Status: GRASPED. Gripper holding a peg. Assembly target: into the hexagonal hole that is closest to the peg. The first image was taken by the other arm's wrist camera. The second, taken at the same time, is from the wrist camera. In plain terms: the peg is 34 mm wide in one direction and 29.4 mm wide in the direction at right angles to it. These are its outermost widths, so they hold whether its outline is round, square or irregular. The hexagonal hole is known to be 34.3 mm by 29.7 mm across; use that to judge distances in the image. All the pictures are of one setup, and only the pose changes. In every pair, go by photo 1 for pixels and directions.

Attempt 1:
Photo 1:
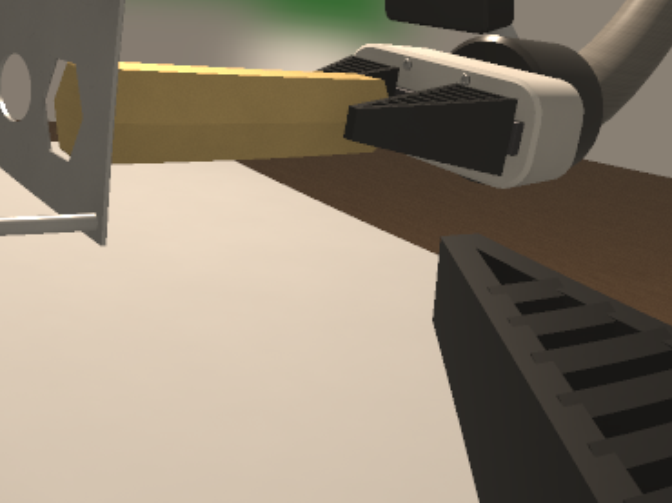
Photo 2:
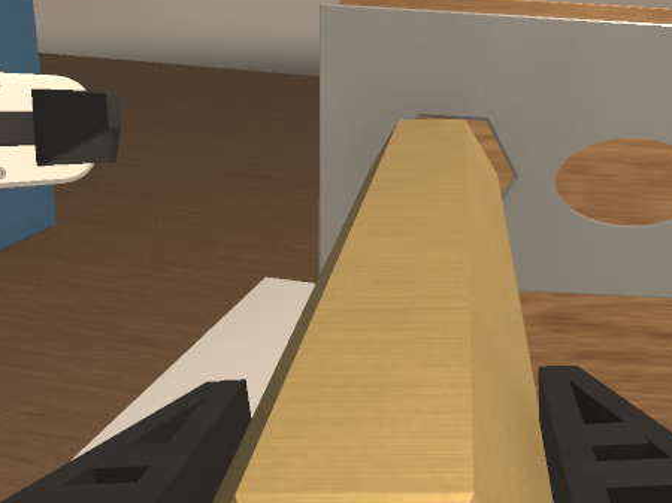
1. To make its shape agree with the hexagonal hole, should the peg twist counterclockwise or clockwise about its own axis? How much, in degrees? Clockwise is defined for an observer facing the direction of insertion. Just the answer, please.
Clockwise, 3°
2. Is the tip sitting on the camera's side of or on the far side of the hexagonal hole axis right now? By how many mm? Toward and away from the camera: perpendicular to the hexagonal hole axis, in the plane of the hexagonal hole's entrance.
Camera's side, 5 mm
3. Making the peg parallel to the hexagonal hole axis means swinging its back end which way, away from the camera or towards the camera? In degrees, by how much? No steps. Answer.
0°
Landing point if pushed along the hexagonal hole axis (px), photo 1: (71, 110)

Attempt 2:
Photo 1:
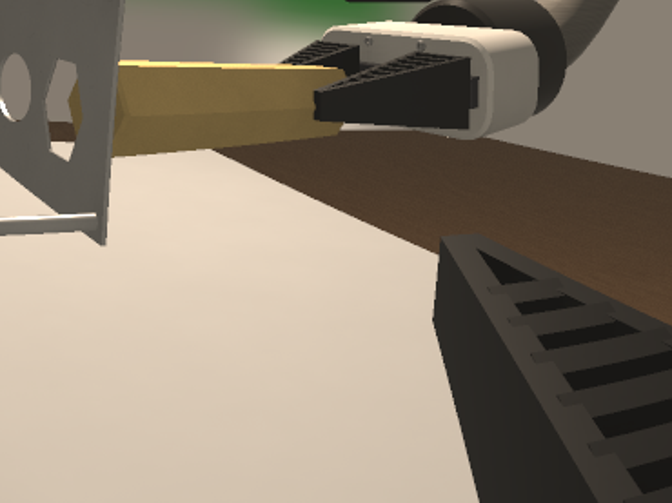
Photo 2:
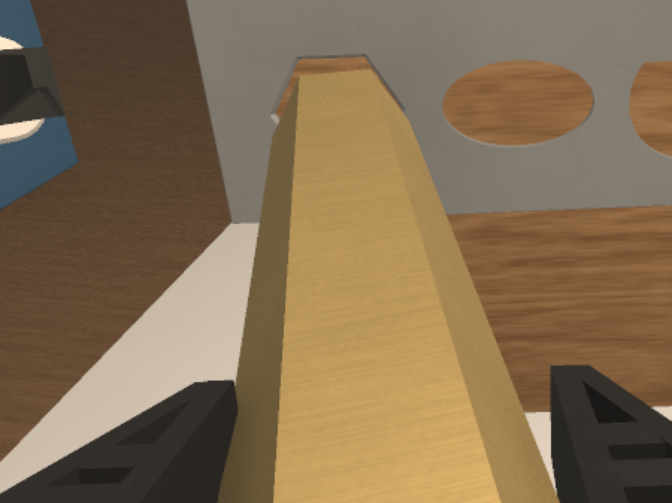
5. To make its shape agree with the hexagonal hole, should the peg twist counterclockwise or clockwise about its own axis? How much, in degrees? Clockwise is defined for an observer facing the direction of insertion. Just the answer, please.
0°
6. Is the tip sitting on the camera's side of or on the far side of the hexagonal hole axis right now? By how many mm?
Far side, 3 mm
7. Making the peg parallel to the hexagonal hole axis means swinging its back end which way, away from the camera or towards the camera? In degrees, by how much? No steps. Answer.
Towards, 11°
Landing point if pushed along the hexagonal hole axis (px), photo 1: (62, 106)

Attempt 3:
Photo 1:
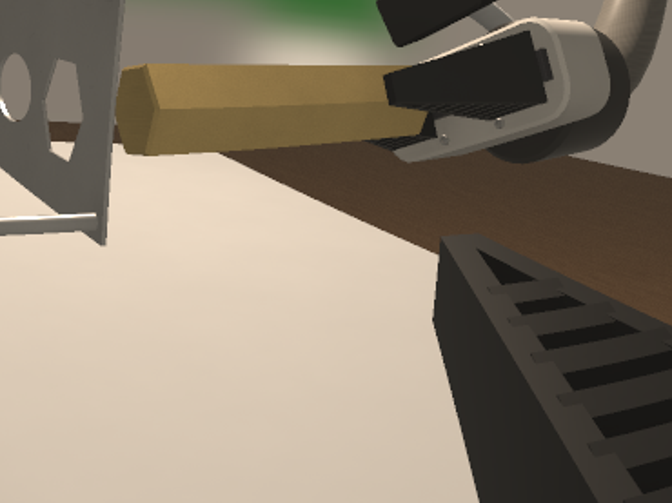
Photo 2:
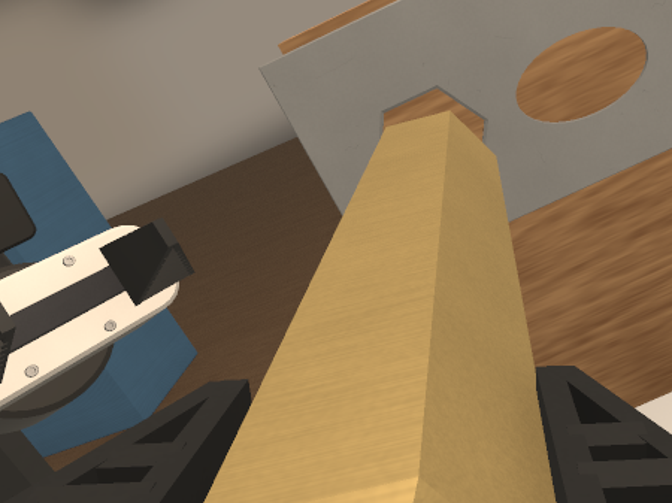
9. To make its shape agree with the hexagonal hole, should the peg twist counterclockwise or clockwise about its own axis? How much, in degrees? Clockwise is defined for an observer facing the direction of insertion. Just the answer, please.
Counterclockwise, 10°
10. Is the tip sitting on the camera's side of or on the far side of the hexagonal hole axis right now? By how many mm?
0 mm
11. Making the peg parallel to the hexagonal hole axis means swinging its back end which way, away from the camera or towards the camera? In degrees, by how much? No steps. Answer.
Away, 3°
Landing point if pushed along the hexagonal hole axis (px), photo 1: (66, 108)
